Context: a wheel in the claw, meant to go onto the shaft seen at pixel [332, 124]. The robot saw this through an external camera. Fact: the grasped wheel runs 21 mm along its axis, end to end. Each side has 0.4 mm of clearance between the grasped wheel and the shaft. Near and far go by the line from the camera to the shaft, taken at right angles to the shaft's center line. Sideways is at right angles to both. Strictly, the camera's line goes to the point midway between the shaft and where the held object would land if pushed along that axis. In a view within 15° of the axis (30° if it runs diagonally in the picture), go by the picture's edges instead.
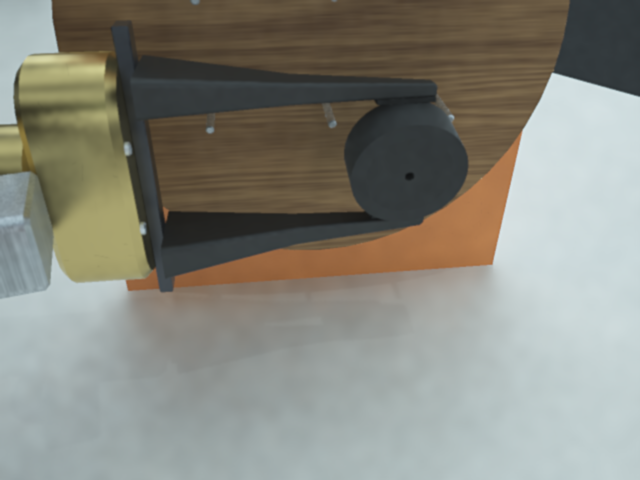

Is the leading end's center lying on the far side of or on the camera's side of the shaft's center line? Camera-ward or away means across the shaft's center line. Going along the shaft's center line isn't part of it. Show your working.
Leading end at (399, 148), shaft at (332, 124)
Gap along the axis ≈ 3.0 mm
Pushed straight on, it lands at (397, 144)
Its miss has a component of 44.2 px away from the camera
Scale that way ≈ 2.08 px/mm
Offset = 44.2 / 2.08 = 21.2 mm
Answer: far side
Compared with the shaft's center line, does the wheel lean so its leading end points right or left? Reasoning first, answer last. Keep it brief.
Leading end at (399, 148)
20 mm back along its center line: (409, 175)
If it were straight, that would be at (410, 170)
The difference has a component of 2.5 px left
At about 2.5 px/mm, that's 2.5 / 2.5 = 1.0 mm
Its back end leans asin(1.0 / 20) = 3° that way, so its leading end points right
Answer: right
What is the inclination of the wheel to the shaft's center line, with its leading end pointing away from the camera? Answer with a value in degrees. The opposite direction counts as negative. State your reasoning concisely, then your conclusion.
If it were straight, the wheel would be seen about 31° from end-on
It's seen about 37° from end-on
Its back end leans 37 - 31 = 6° away from the camera, so its leading end points towards the camera
Answer: -6
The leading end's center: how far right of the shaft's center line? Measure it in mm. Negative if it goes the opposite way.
22.3
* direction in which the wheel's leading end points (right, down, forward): [-0.11, -0.68, 0.73]
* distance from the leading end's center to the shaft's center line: 30.8 mm
